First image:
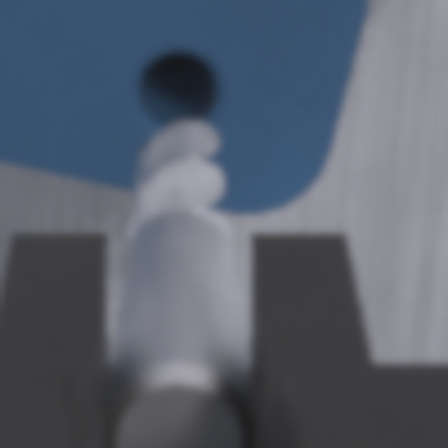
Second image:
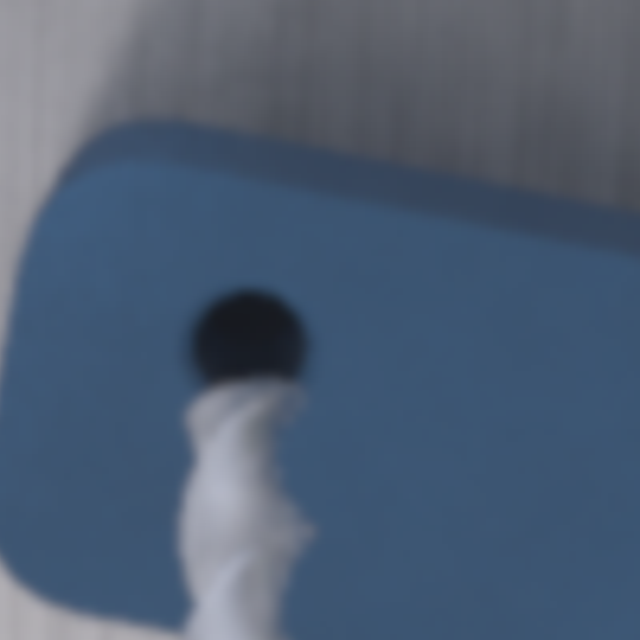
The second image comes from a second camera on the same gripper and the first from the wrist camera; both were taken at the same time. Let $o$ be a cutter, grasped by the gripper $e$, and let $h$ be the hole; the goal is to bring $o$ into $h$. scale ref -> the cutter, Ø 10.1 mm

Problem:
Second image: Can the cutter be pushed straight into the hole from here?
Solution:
No. Tilt the cutter's tail end 10° toward the top of the picture, pivoting on its leading end. Then guide it straight in.
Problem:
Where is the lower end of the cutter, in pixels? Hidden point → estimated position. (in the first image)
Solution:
(179, 147)
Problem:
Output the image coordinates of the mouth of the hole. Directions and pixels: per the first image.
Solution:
(177, 92)
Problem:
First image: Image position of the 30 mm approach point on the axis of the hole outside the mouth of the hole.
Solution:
(178, 170)
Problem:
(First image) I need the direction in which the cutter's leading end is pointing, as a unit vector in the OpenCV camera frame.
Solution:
[0.00, -0.02, 1.00]
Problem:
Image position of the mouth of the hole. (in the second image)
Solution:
(250, 348)
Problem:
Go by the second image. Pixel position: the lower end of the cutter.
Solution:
(247, 407)
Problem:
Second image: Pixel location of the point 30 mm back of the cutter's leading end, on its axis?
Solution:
(249, 568)
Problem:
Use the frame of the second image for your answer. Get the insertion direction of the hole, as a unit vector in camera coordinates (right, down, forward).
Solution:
[0.00, -0.25, 0.97]
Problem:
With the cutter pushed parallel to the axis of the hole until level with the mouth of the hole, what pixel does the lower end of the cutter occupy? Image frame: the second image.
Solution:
(249, 350)
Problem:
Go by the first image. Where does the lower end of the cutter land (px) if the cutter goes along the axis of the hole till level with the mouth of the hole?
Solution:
(178, 91)
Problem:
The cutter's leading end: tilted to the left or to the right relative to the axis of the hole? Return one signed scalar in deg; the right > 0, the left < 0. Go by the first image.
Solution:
0
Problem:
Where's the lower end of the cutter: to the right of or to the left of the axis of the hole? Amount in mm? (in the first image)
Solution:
0 mm
